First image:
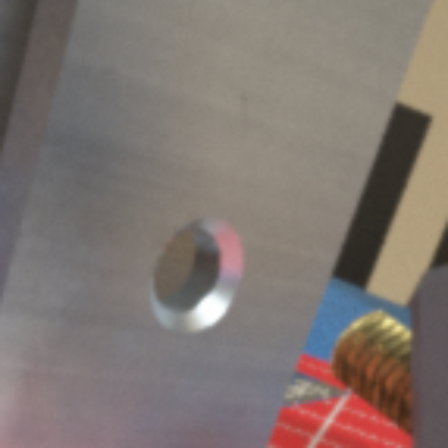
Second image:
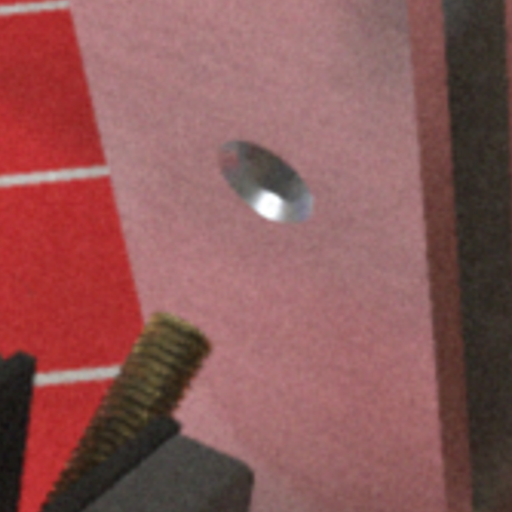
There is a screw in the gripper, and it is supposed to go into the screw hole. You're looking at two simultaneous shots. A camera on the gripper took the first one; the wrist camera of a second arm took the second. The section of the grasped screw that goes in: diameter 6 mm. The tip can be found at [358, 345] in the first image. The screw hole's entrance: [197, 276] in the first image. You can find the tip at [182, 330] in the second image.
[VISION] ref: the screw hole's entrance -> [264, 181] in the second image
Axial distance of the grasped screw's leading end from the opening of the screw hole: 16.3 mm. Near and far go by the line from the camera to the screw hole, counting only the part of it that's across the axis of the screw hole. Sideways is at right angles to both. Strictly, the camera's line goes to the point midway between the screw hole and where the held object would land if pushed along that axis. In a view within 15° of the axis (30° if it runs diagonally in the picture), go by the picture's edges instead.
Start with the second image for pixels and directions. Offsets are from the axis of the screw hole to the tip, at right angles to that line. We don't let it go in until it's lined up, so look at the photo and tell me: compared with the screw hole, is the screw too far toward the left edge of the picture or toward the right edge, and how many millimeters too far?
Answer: Toward the right edge, 2.0 mm
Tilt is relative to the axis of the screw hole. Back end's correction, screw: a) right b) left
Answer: b
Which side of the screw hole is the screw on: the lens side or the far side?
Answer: the lens side
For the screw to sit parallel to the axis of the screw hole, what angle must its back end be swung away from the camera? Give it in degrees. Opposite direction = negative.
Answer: -7.4
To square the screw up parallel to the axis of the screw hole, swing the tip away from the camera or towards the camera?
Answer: away
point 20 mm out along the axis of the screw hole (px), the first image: [375, 361]
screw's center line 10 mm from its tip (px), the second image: [121, 437]
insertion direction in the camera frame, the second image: [0.53, -0.62, 0.58]
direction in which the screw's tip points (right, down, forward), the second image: [0.46, -0.75, 0.47]
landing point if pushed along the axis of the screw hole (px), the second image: [287, 190]
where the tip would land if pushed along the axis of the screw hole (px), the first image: [218, 279]
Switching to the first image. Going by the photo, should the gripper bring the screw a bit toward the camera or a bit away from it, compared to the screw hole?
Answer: A bit toward the camera, 2.3 mm.
